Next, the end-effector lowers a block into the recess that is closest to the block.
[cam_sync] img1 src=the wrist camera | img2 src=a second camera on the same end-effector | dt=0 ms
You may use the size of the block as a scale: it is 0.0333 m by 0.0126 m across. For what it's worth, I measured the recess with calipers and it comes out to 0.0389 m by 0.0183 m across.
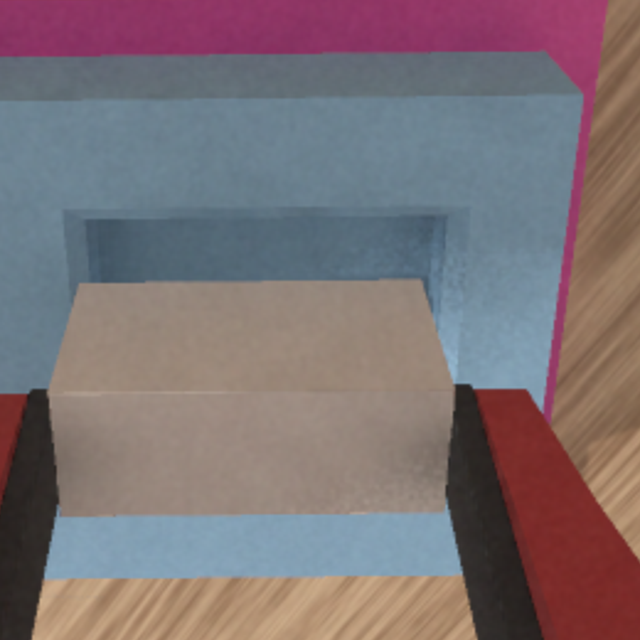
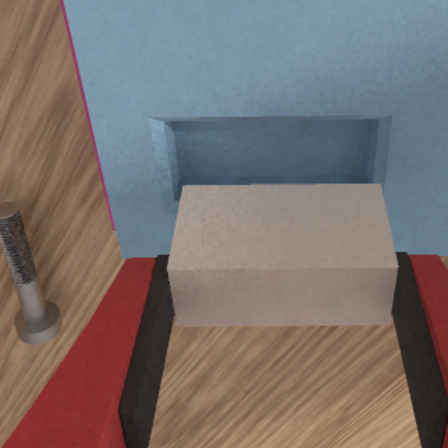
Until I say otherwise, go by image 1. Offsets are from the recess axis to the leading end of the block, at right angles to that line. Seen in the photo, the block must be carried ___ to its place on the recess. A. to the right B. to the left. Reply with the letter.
A
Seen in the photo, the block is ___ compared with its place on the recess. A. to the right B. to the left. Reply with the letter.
B
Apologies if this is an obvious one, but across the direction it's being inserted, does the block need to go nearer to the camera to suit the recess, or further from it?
further
